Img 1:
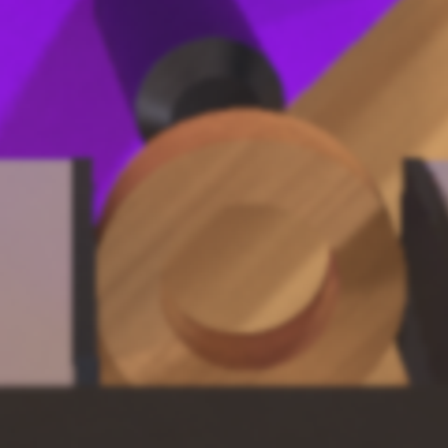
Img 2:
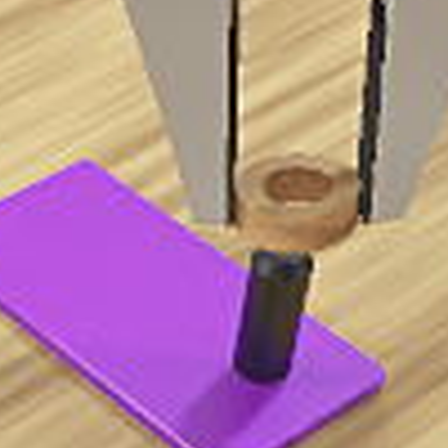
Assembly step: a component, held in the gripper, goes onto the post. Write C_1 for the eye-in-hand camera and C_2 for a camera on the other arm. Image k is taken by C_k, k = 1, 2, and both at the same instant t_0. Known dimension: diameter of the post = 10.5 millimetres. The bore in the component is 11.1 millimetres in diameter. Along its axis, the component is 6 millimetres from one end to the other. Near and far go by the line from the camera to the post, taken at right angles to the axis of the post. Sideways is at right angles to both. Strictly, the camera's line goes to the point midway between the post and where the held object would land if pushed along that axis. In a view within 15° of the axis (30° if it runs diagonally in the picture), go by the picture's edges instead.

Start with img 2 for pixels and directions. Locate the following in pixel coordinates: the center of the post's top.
(284, 251)
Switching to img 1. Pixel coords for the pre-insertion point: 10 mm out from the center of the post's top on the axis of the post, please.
(244, 179)
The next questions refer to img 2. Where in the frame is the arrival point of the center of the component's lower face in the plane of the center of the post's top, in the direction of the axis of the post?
(285, 271)
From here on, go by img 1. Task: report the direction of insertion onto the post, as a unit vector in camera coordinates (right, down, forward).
[-0.12, -0.35, 0.93]
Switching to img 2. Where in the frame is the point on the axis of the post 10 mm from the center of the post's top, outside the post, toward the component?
(294, 201)
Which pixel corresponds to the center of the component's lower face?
(295, 220)
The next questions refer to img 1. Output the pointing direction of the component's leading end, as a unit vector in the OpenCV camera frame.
[0.00, -0.28, 0.96]
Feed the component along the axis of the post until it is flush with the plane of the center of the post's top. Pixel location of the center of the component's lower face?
(214, 189)
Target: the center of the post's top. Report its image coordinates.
(216, 120)
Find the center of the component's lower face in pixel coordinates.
(242, 252)
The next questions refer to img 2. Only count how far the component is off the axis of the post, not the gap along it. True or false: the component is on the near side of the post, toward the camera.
True
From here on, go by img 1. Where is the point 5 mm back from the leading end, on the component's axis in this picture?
(248, 280)
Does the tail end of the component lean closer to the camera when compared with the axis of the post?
Yes
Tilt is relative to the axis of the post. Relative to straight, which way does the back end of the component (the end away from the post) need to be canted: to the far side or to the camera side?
Far side
